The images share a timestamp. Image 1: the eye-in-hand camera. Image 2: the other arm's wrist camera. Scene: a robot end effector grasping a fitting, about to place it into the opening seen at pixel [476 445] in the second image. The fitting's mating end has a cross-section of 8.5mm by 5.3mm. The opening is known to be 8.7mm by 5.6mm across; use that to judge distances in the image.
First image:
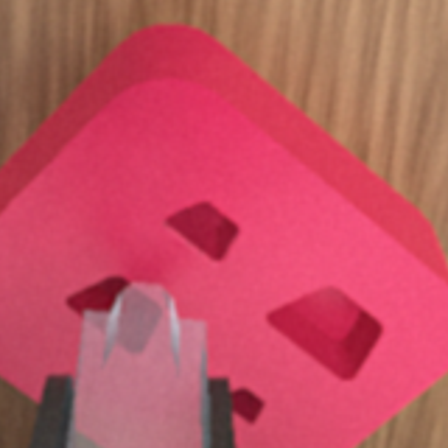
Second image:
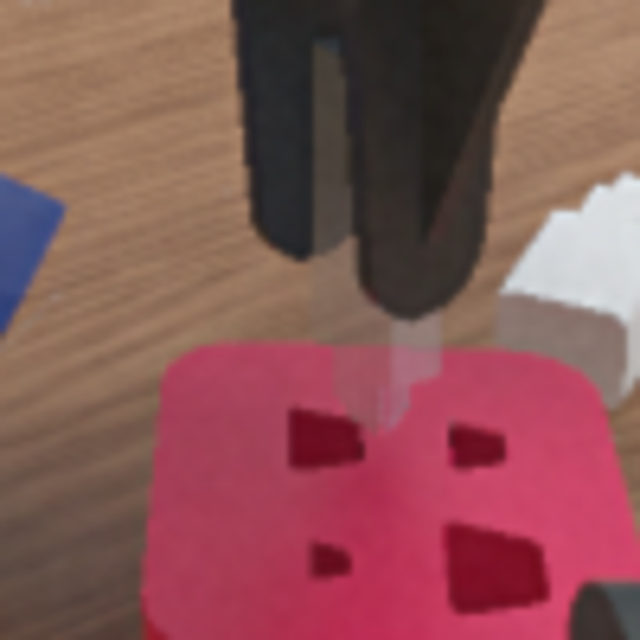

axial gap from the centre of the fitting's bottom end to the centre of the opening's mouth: 2.3 mm
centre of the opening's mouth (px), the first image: [206, 230]
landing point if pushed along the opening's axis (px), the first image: [146, 283]
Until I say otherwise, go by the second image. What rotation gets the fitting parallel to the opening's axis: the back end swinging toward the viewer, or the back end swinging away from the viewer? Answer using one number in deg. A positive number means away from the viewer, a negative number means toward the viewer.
0
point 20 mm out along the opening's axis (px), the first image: [210, 343]
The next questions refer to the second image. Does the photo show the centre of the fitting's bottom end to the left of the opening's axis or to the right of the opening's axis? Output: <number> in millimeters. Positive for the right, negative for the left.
-10.4
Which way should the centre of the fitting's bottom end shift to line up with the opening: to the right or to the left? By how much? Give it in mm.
10.4 mm right
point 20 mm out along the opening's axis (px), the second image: [480, 270]
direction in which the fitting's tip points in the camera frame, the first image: [0.02, -0.33, 0.94]
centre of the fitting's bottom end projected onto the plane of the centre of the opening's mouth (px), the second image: [374, 440]
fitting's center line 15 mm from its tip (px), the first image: [140, 385]
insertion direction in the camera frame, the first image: [0.02, -0.33, 0.94]
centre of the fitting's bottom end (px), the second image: [374, 420]
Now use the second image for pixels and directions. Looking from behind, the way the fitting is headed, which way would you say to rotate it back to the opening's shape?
Clockwise.
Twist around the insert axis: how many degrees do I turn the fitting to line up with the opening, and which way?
37°, clockwise
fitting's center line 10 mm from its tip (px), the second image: [375, 334]
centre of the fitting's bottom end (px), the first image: [145, 295]
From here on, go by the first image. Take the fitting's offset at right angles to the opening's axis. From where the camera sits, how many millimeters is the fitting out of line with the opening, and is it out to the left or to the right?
7.1 mm, to the left
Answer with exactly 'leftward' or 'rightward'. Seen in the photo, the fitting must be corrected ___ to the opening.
rightward
